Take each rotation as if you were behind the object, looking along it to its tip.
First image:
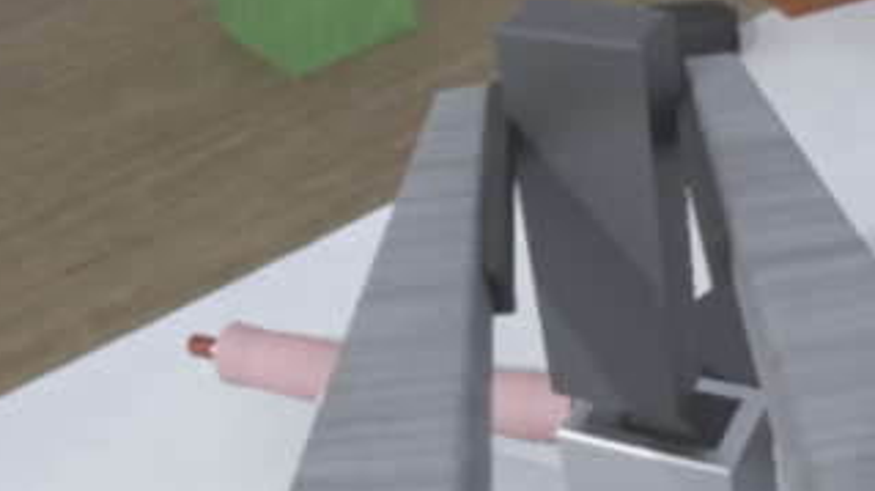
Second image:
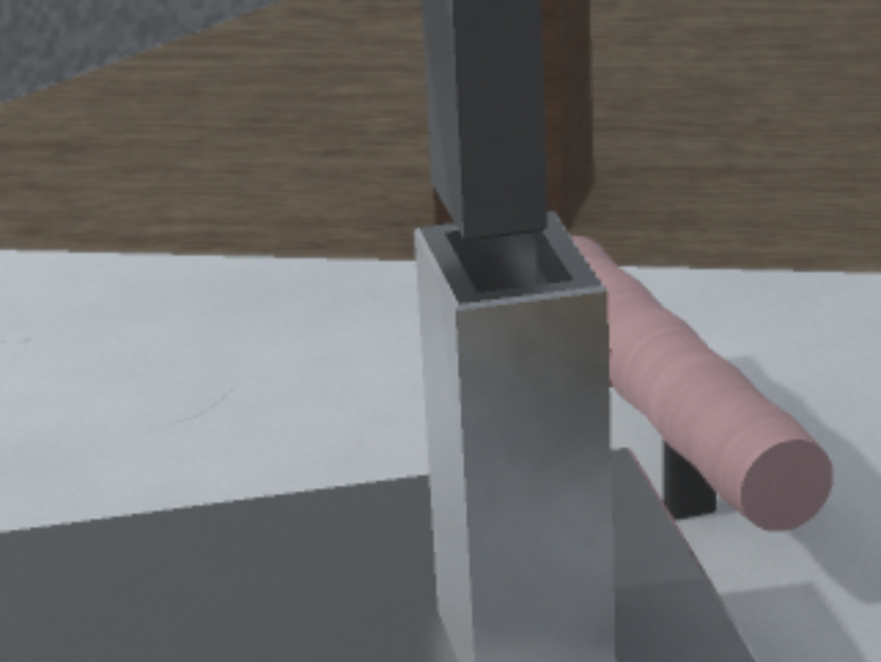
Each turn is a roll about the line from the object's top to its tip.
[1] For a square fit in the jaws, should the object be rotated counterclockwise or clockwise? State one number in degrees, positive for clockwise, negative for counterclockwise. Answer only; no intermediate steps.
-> -28
